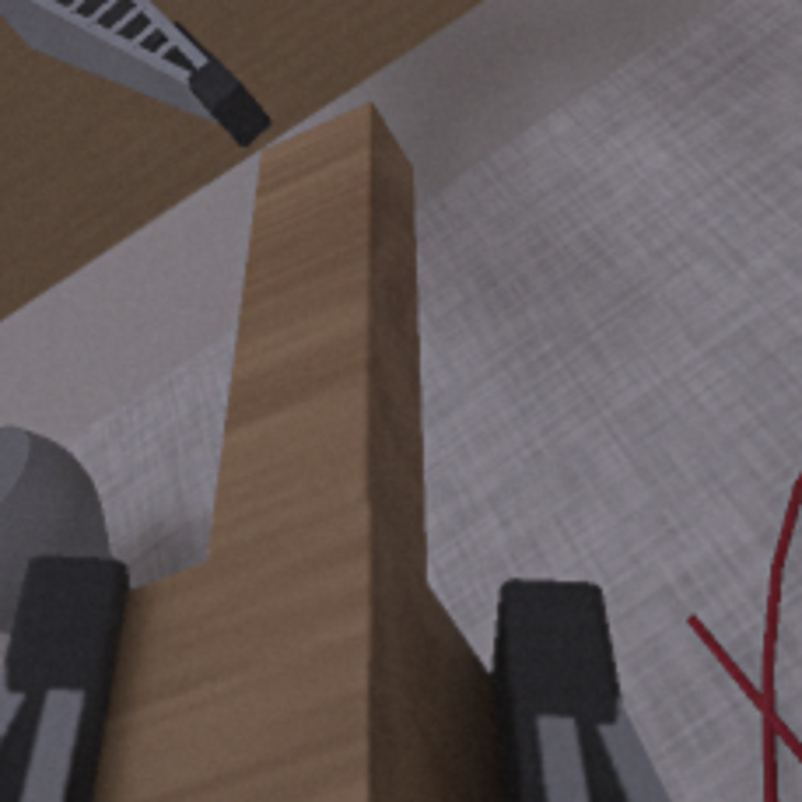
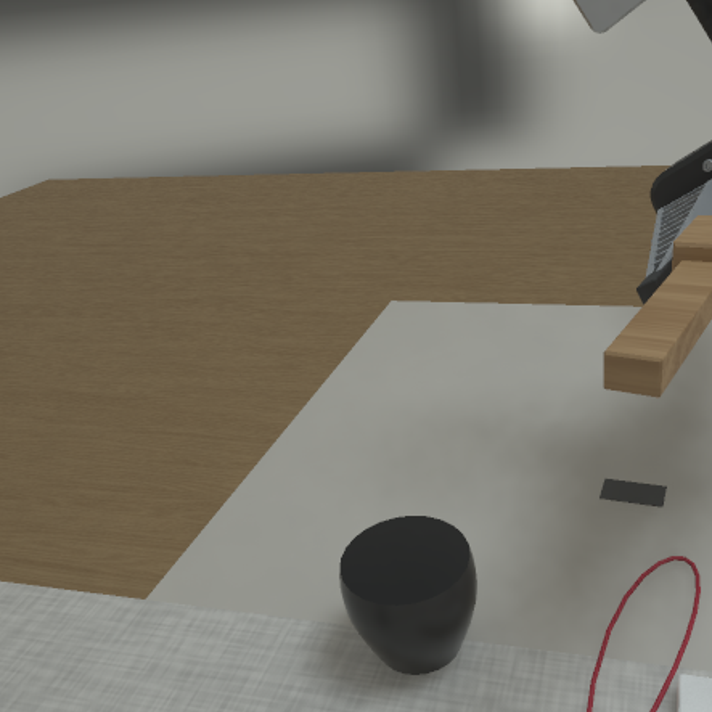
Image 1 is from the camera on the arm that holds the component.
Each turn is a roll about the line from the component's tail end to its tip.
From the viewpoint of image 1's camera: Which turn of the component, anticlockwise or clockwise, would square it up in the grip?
clockwise
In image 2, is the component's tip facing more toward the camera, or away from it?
toward
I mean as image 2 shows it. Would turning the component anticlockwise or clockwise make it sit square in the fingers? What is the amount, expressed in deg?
anticlockwise, 30 degrees
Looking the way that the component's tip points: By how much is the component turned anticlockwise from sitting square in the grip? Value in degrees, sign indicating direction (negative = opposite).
30
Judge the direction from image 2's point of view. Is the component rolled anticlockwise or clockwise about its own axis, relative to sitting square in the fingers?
clockwise
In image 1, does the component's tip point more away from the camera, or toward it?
away
